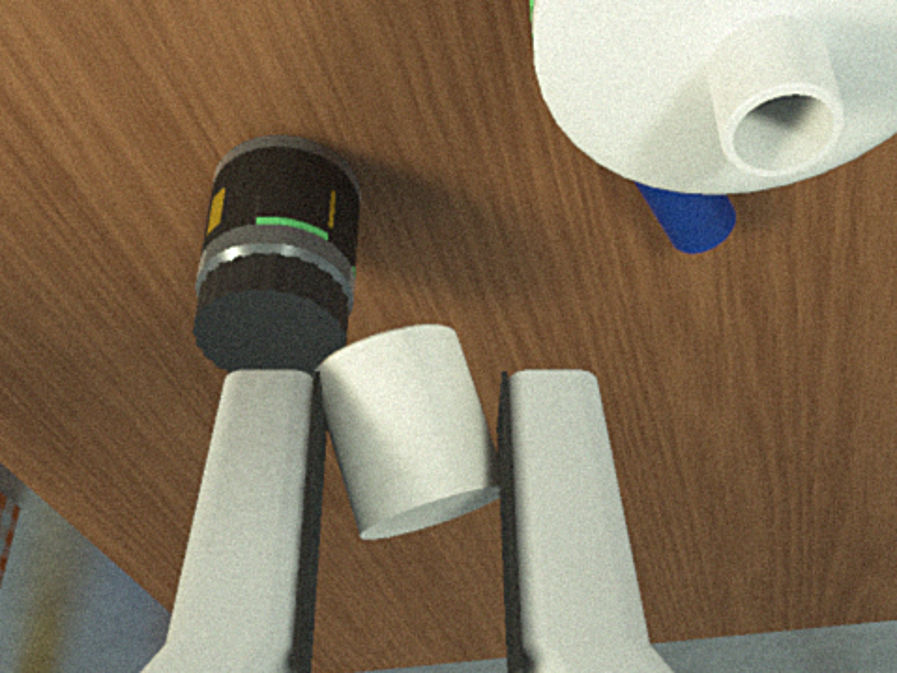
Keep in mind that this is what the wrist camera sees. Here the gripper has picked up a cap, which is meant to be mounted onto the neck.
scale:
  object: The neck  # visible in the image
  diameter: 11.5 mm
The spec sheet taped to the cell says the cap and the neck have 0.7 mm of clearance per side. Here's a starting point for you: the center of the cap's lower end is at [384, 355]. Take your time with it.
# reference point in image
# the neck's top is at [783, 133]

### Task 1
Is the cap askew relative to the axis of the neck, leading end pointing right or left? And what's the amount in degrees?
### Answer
Left, 15 degrees

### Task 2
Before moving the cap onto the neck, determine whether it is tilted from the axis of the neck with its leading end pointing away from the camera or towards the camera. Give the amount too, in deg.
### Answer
Towards, 23 degrees

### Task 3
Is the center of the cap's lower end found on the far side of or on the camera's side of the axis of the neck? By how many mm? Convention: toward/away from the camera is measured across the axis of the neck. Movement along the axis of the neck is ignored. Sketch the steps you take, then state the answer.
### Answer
Leading end at [384, 355], neck at [783, 133]
Gap along the axis ≈ 11.8 mm
Pushed straight on, it lands at [387, 270]
Its miss has a component of 93.2 px away from the camera
Scale that way ≈ 6.94 px/mm
Offset = 93.2 / 6.94 = 13.4 mm
Final answer: Far side, 13.4 mm

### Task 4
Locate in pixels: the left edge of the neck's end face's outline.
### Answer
[721, 140]

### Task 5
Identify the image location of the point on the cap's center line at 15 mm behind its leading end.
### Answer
[427, 490]

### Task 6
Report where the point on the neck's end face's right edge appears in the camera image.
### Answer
[845, 126]

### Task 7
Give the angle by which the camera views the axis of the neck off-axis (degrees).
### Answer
44 degrees

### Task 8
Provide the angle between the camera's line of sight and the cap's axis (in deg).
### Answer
73 degrees

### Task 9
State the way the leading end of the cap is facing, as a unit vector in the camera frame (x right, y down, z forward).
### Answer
[-0.31, -0.92, 0.23]

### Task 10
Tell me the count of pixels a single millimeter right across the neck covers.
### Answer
10.9

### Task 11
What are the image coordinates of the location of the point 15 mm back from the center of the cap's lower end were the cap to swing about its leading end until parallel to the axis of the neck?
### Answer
[378, 479]

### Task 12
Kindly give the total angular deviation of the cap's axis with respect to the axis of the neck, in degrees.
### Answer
27 degrees
